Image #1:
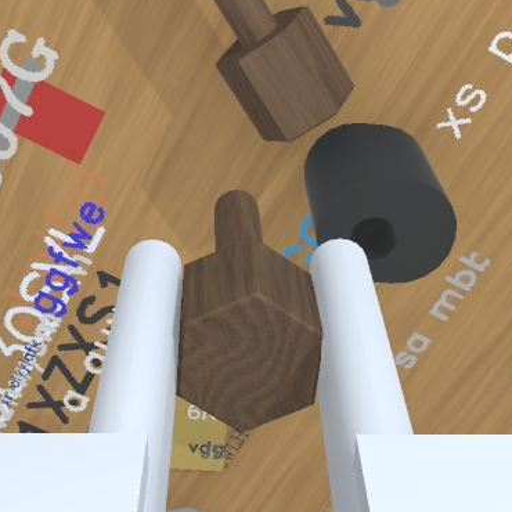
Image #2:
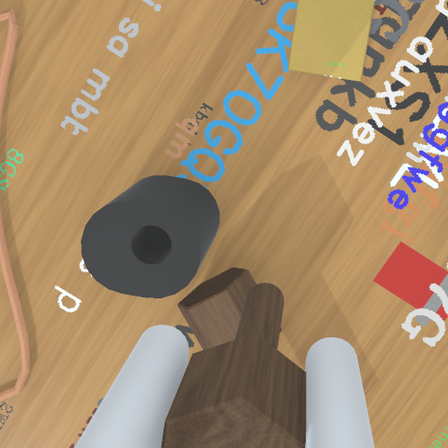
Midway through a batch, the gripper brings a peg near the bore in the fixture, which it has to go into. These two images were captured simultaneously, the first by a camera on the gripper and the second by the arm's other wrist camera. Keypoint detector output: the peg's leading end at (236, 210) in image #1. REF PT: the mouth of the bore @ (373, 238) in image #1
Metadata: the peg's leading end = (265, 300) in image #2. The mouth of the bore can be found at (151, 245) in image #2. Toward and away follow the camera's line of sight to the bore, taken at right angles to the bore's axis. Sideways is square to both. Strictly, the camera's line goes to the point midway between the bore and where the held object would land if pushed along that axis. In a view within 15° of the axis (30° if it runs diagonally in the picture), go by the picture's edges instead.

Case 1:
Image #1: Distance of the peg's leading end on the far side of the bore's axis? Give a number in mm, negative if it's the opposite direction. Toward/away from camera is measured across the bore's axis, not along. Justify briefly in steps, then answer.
Image #1: tip at (236, 210), bore at (373, 238)
Image #2: tip at (265, 300), bore at (151, 245)
Let g be the gap along the axis, d the offset away from image #1's camera, and s the offset to the right in image #1
s ≈ -26.8 mm
In image #1 it looks -14.1 mm out along the axis: 0.44 g + 0.89 d + 0.13 s = -14.1
In image #2 it looks -6.5 mm out along the axis: 0.36 g - 0.63 d + 0.69 s = -6.5
Solving: g = 6.7 mm, d = -15.2 mm
Final answer: -15.2
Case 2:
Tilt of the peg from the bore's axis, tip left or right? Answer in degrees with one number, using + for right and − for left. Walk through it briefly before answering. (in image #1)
Tip at (236, 210)
50 mm back along its center line: (245, 324)
If it were straight, that would be at (239, 333)
The difference has a component of 8.0 px right
At about 6.3 px/mm, that's 8.0 / 6.3 = 1.3 mm
Its rear end leans asin(1.3 / 50) = 1° that way, so its tip points left
Final answer: -1
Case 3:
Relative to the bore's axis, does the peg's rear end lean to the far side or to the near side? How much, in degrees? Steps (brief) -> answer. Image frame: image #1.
Tip at (236, 210)
50 mm back along its center line: (245, 324)
If it were straight, that would be at (239, 333)
The difference has a component of 8.3 px to the near side
At about 5.51 px/mm, that's 8.3 / 5.51 = 1.5 mm
Its rear end leans asin(1.5 / 50) = 2° that way, so its tip points to the far side
Final answer: near side, 2°
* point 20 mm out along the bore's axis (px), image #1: (387, 281)
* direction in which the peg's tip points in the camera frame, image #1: [0.01, -0.44, 0.90]
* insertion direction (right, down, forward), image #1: [0.02, -0.47, 0.88]
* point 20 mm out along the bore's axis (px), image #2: (129, 270)
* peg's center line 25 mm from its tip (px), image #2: (254, 348)
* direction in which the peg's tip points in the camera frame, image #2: [0.03, -0.21, 0.98]
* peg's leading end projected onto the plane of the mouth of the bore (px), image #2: (267, 290)
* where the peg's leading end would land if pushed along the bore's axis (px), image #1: (235, 198)
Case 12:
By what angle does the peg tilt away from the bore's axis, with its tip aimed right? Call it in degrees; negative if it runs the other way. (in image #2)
0
